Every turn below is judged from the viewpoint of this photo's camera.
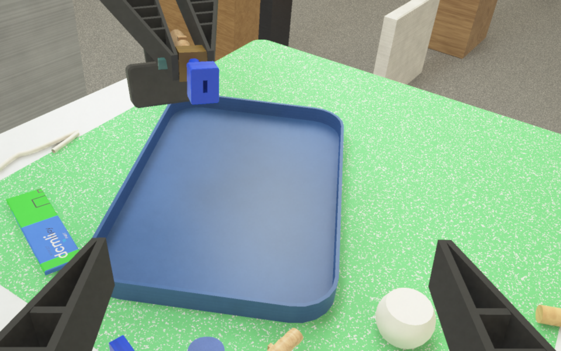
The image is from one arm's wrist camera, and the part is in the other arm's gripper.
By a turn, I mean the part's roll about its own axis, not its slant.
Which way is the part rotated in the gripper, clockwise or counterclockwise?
Clockwise
